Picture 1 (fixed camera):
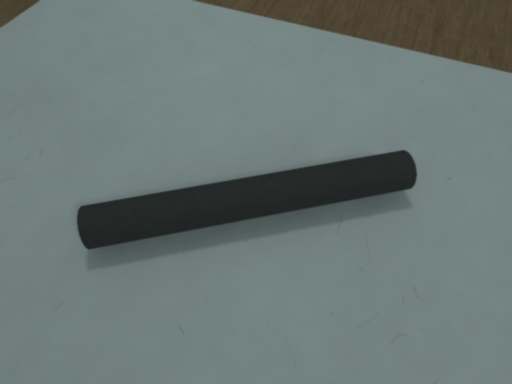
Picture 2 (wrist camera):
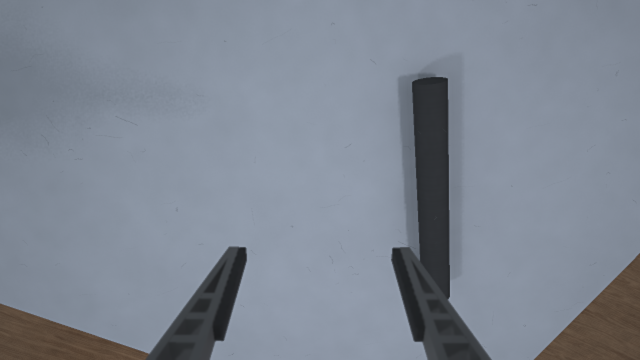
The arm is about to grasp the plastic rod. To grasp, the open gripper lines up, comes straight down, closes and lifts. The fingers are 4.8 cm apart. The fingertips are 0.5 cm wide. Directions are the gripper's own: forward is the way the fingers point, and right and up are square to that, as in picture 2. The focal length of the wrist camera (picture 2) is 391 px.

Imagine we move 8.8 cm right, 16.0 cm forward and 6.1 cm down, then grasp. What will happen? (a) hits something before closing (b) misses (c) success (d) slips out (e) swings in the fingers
c

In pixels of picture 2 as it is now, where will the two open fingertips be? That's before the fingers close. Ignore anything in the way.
(402, 199) and (464, 200)

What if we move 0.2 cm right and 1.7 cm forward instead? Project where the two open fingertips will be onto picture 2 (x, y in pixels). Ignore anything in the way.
(260, 227) and (390, 227)

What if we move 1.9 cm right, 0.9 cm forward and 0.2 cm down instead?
(305, 244) and (440, 244)

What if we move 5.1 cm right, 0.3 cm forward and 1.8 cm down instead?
(393, 290) and (527, 291)
